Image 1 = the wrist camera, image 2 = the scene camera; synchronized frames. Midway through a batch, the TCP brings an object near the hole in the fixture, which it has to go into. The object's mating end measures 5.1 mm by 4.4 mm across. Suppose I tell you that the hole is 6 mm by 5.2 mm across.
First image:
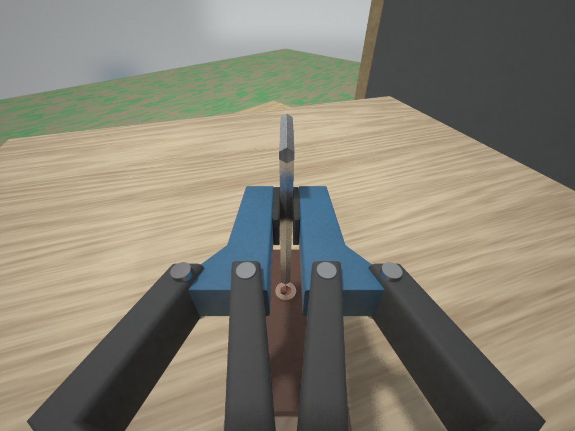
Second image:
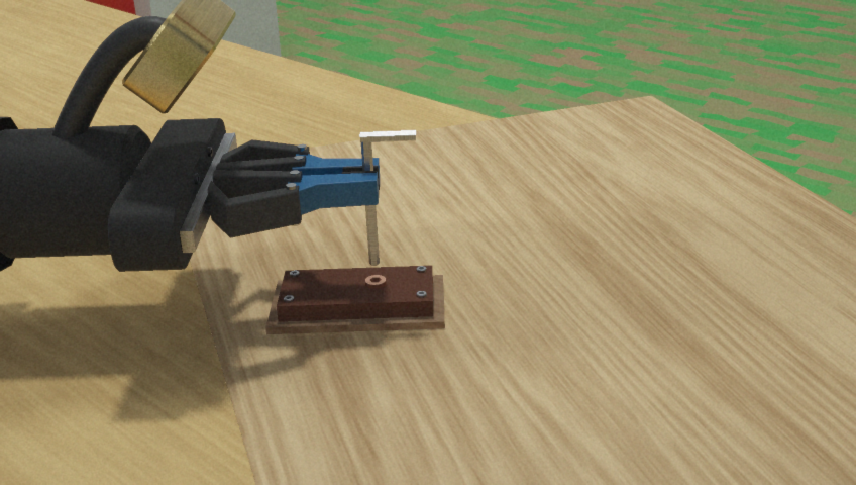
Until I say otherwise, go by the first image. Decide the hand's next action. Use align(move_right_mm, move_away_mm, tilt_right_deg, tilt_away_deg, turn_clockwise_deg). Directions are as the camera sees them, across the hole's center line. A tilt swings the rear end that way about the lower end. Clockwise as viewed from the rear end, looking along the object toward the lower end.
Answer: align(0.1, 0.0, 0, 0, 0)
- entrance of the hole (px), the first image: (285, 290)
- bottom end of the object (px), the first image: (285, 280)
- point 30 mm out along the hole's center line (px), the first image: (285, 250)
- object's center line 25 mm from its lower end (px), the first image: (285, 244)
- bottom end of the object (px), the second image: (374, 263)
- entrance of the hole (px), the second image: (375, 279)
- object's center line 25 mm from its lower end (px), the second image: (371, 217)
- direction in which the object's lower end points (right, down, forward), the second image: [0.04, 0.89, 0.45]
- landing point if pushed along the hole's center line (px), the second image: (375, 279)
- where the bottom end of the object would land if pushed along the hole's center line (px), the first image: (285, 290)
